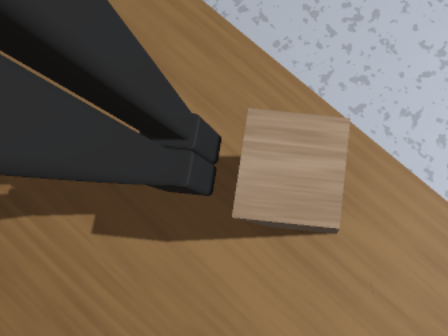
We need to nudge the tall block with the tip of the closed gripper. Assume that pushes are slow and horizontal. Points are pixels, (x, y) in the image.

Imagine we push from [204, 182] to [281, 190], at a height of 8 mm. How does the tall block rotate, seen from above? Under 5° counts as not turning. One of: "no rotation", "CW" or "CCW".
no rotation
